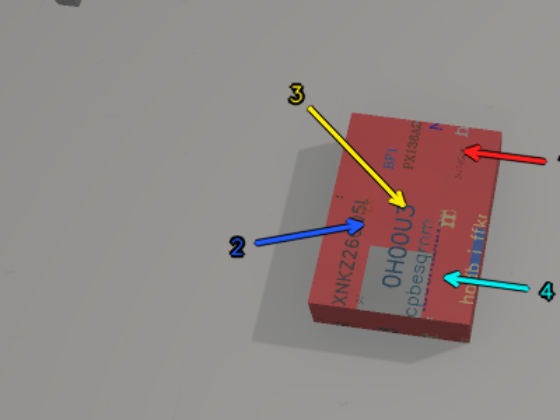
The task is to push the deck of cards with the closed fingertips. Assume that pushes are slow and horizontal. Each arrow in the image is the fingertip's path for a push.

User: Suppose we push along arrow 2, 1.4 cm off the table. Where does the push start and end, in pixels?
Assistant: From (256, 243) to (360, 224)

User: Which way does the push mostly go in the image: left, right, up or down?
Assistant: right

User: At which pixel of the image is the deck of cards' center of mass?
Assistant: (409, 225)

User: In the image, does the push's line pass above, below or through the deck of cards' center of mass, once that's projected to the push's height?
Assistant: Through it

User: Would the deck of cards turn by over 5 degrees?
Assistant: No
